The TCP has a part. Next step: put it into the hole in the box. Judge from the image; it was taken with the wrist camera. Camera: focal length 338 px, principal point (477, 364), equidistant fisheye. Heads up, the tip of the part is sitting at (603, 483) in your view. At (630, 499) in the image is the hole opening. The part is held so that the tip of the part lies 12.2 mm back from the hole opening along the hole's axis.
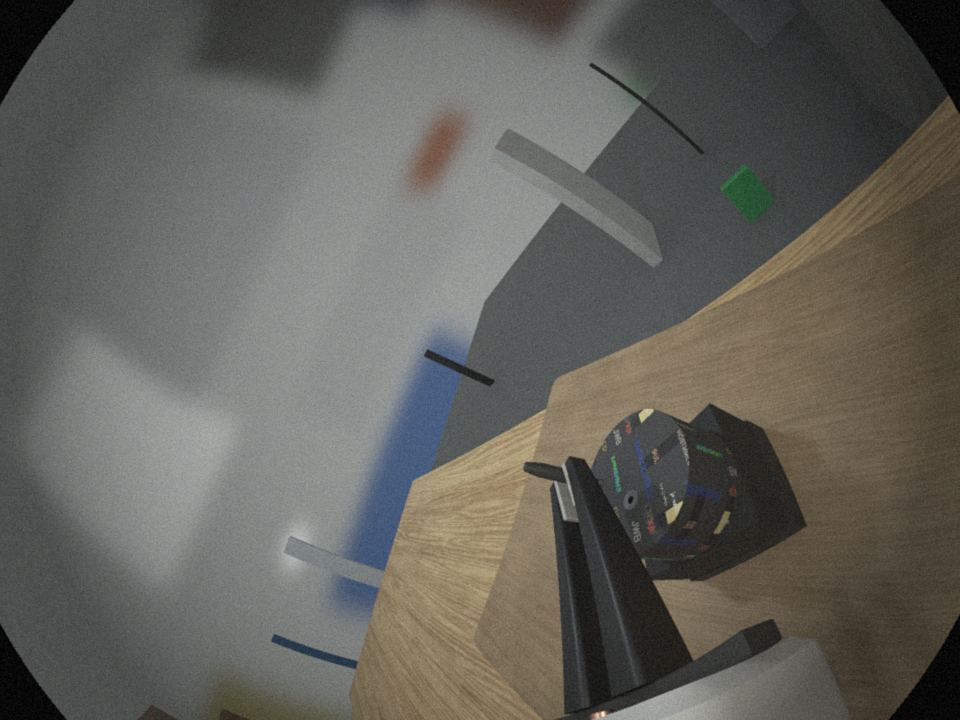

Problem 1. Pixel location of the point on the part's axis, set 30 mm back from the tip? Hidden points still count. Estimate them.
(545, 471)

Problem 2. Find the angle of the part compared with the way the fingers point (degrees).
91.7°

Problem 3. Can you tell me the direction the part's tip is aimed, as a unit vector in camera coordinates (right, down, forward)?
[0.95, 0.29, 0.10]

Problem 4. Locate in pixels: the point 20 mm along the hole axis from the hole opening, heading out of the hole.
(597, 492)

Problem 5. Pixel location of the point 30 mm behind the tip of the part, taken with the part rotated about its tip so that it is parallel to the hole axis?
(549, 469)

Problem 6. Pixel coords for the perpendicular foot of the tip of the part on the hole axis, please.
(611, 495)

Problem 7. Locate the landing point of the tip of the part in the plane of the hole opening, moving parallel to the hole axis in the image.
(622, 488)

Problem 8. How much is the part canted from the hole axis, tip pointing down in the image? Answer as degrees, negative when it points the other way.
-2.4

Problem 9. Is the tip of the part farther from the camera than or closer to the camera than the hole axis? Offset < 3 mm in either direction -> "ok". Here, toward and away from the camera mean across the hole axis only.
Farther

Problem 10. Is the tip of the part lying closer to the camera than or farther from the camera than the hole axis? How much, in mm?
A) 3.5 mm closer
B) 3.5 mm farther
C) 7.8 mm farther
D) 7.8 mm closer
C

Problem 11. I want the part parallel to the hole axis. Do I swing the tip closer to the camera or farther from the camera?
Farther

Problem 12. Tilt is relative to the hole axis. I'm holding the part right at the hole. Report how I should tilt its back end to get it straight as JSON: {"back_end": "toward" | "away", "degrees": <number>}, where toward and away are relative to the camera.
{"back_end": "toward", "degrees": 4.9}
